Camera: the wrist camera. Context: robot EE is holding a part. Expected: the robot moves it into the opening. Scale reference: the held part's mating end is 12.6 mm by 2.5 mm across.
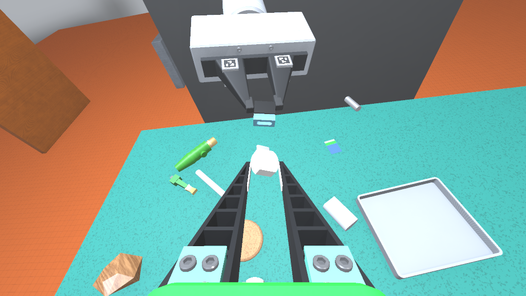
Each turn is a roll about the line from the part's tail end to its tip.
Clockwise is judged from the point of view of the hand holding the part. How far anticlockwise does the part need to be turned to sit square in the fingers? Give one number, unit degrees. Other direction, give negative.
27
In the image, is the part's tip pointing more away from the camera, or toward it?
Away
